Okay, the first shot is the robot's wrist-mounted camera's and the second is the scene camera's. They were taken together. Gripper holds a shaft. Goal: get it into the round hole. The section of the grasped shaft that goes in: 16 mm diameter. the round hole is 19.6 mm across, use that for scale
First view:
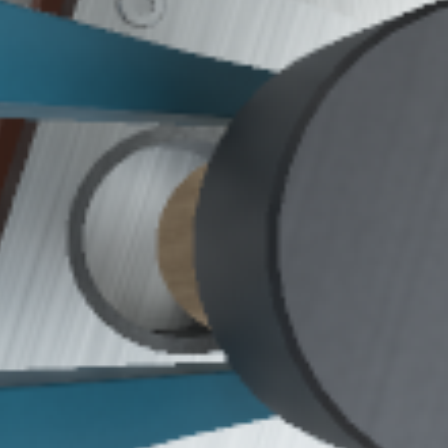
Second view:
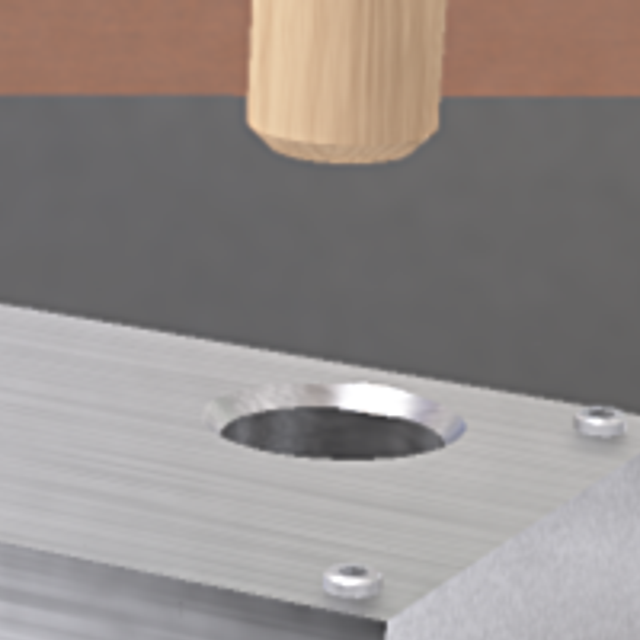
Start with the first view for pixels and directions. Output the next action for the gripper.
Move the shaft 1 mm left. Then slide it straight in.
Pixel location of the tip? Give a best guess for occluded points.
(247, 244)
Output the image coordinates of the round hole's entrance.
(190, 238)
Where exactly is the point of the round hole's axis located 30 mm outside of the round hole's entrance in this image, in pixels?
(243, 237)
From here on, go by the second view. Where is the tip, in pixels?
(340, 146)
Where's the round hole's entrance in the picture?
(332, 420)
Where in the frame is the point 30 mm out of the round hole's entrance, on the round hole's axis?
(353, 80)
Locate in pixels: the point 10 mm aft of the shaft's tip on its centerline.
(347, 29)
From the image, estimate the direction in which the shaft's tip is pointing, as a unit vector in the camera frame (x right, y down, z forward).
[-0.01, 0.93, 0.38]
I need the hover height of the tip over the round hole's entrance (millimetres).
25 mm
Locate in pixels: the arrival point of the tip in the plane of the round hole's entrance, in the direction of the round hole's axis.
(324, 424)
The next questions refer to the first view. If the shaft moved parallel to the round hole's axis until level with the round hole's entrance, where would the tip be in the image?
(204, 244)
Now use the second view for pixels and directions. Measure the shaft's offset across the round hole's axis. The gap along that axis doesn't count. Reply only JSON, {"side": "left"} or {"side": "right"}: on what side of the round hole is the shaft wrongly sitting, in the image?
{"side": "left"}
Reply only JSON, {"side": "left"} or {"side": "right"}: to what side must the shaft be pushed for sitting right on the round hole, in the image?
{"side": "right"}
